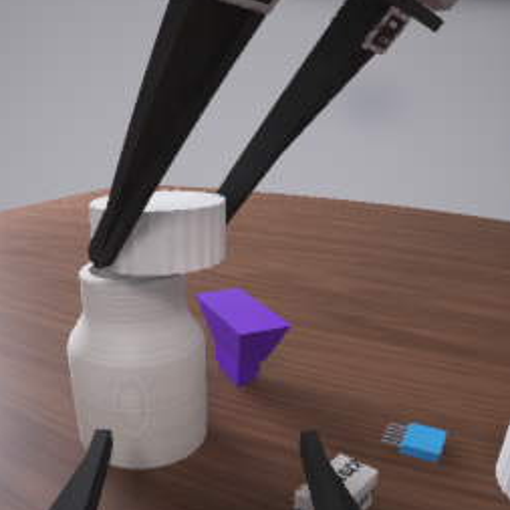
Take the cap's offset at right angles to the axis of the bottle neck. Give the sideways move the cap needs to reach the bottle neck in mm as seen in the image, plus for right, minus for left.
-10.5 mm

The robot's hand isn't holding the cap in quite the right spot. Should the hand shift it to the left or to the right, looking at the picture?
It should shift it to the left.

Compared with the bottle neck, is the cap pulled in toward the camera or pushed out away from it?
Pulled in

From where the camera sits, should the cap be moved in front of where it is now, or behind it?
behind

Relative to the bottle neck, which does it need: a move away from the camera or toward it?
away
